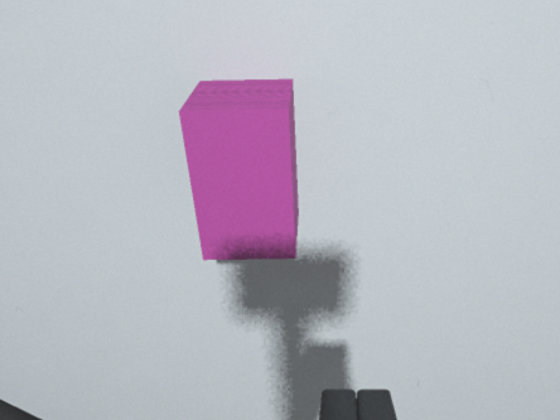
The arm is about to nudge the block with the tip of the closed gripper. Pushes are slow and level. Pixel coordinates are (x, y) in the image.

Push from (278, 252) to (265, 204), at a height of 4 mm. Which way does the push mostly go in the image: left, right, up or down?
up

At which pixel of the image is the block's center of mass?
(247, 169)

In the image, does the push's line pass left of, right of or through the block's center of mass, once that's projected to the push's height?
Through it

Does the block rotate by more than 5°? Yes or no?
No
